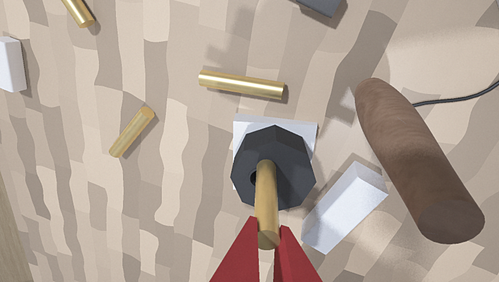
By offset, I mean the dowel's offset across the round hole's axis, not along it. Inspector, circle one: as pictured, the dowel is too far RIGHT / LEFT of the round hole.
Right

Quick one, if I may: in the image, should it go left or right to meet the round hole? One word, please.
left

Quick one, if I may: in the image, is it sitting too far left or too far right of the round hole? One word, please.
right

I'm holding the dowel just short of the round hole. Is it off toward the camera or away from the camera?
It's off toward the camera.

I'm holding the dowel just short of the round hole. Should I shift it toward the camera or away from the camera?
I should shift it away from the camera.

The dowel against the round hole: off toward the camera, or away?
toward the camera
